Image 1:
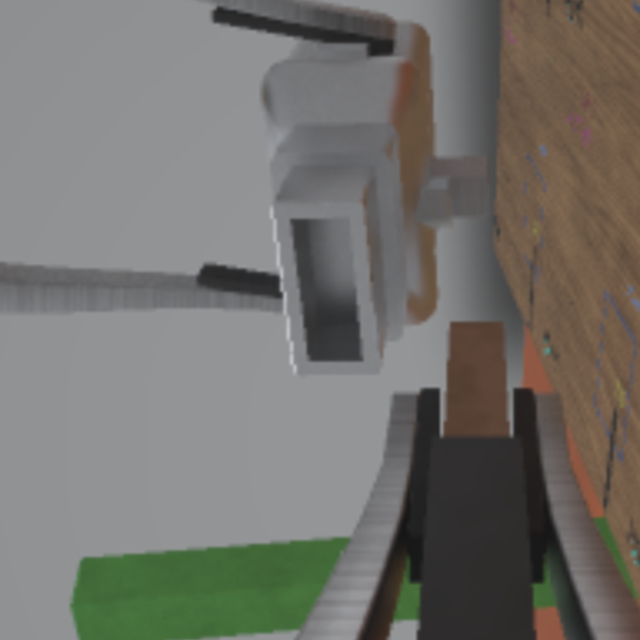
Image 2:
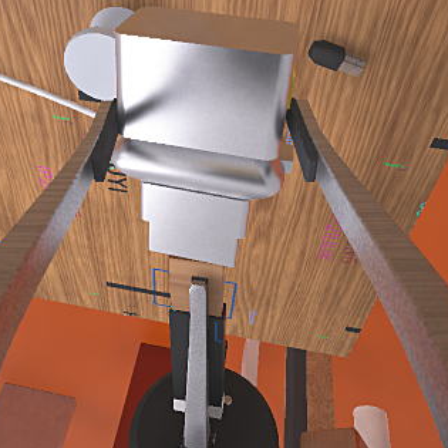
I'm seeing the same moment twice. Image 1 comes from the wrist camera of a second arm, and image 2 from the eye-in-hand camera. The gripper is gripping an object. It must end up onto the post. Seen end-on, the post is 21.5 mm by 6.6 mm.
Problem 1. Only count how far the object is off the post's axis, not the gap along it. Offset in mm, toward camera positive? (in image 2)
22 mm
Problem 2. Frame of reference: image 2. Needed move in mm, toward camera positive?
-22 mm
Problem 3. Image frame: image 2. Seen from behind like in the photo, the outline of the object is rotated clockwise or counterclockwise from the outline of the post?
clockwise
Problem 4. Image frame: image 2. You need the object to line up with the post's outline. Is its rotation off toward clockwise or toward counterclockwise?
It's off toward clockwise.
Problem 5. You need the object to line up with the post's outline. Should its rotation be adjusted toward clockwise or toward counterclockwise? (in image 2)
It should be adjusted toward counterclockwise.
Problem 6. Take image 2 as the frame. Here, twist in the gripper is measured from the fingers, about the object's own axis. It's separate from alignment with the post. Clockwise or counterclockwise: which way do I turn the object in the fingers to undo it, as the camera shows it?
counterclockwise
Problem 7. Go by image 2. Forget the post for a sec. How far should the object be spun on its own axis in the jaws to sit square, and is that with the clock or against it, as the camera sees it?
12 degrees against the clock
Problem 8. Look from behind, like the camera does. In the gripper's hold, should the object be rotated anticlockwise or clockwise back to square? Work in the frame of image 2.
It should be rotated anticlockwise by 12 degrees.
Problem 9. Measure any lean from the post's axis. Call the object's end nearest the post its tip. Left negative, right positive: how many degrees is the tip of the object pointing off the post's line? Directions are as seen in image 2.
-4°
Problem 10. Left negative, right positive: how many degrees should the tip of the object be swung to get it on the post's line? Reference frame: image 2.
4°
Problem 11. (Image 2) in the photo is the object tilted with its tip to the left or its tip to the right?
left
